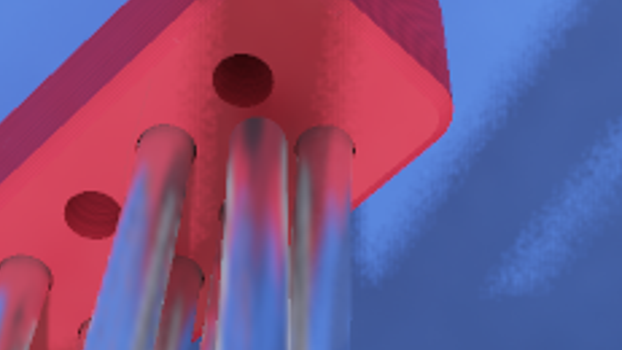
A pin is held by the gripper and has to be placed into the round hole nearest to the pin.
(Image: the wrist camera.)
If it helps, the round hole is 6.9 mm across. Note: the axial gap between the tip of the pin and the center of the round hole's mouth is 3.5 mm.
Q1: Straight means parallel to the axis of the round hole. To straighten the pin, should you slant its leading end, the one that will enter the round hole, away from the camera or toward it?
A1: toward
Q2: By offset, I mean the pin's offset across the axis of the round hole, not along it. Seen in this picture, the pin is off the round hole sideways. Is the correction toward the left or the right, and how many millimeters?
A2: Toward the left, 2.6 mm
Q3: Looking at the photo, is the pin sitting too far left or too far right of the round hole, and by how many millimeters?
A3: Too far right, 2.6 mm
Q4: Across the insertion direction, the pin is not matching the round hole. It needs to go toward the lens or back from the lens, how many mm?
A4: Toward the lens, 5.6 mm.
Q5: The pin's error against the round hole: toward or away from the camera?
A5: Away
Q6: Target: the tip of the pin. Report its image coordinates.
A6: [257, 142]
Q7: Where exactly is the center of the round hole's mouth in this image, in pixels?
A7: [243, 80]
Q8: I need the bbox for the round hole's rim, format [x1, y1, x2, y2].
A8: [212, 53, 273, 107]
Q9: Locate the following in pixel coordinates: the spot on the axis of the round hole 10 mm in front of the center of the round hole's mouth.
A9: [236, 126]
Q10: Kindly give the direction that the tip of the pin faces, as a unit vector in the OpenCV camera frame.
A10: [-0.09, -0.37, 0.92]
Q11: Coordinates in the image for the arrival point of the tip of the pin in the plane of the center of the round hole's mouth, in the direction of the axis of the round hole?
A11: [259, 126]
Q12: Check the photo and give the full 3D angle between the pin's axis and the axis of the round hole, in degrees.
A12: 7
